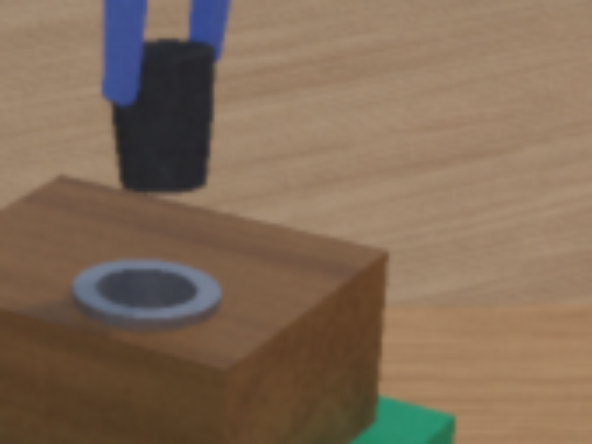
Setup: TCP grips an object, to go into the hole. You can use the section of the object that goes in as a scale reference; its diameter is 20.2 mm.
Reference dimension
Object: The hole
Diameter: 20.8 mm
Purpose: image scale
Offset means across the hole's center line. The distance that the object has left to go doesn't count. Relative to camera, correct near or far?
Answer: Near

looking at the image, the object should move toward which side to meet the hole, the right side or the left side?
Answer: the left side

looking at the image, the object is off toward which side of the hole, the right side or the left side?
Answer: the right side

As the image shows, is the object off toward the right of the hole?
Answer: Yes

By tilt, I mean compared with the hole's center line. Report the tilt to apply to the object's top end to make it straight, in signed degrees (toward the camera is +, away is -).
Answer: +6°

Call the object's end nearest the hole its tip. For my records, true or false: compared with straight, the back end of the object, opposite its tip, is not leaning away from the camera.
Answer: False

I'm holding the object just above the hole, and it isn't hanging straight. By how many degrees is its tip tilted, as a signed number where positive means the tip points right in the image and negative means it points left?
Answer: 3°

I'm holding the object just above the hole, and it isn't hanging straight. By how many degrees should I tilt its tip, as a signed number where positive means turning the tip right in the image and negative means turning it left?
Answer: -3°
